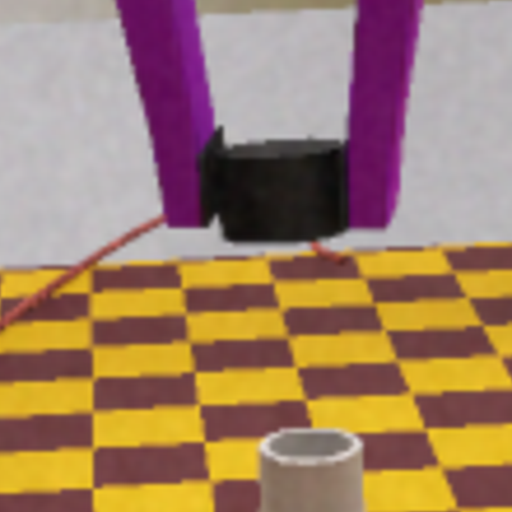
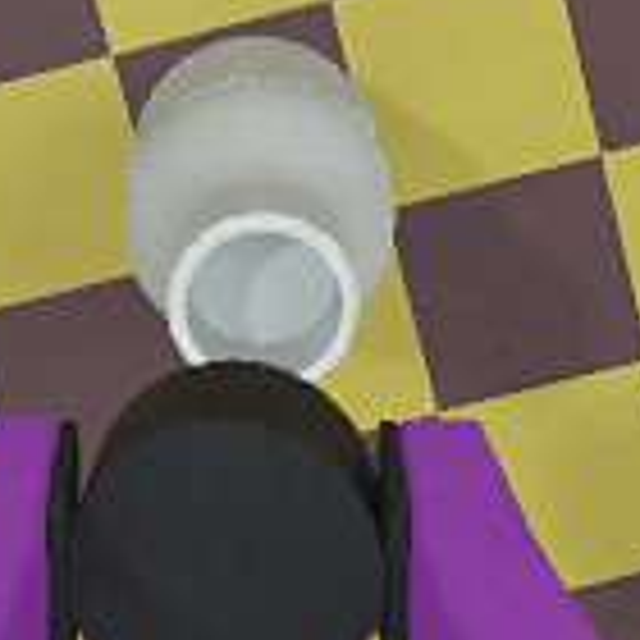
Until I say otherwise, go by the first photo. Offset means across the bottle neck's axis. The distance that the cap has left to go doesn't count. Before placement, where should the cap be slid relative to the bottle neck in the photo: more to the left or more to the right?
It should be slid more to the right.

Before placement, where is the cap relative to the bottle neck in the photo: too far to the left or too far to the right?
It's too far to the left.

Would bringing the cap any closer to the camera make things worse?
Yes

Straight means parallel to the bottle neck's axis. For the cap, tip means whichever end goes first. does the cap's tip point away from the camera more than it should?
no

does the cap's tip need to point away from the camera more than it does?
yes

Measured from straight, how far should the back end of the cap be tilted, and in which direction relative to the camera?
5.3°, toward the camera
